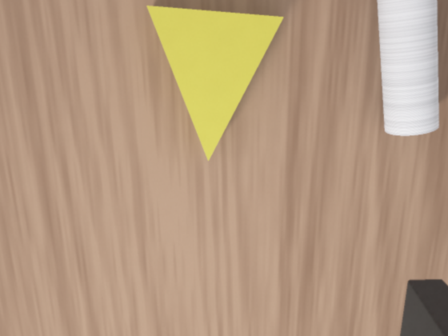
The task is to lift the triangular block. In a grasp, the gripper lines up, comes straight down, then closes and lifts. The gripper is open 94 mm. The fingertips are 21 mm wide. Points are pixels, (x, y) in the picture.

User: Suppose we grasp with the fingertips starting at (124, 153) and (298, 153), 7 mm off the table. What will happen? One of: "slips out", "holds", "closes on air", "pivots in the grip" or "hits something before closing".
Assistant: holds
